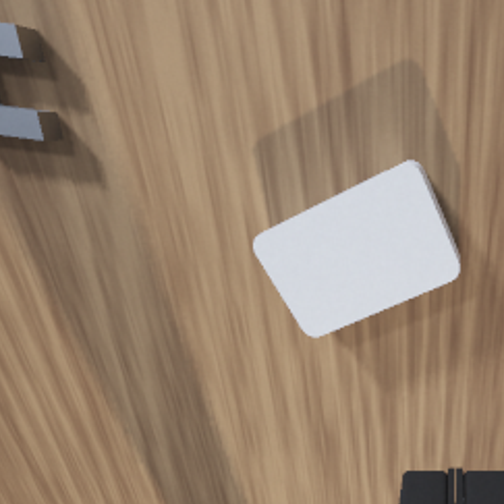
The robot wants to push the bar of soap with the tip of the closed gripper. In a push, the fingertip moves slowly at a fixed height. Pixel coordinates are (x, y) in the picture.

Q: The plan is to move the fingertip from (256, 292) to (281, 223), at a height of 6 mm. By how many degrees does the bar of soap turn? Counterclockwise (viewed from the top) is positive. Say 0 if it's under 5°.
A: -28
